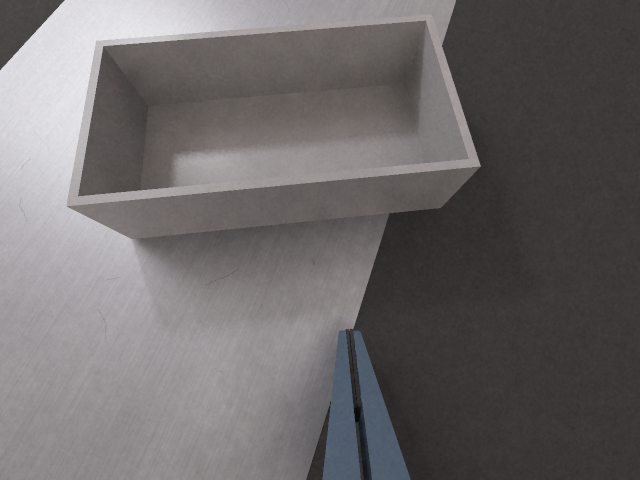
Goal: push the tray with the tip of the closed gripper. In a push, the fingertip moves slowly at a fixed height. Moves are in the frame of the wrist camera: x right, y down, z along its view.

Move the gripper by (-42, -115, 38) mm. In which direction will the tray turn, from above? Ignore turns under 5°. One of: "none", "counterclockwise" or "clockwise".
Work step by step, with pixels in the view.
The push goes from (348, 337) to (269, 116).
In the view, it goes mostly up.
The center of mass is at (280, 136). Projected to the push's height, it's at (281, 142).
The push's line passes through the center of mass.
Pushing up, through the center of mass, slides it with almost no turn.
Answer: none
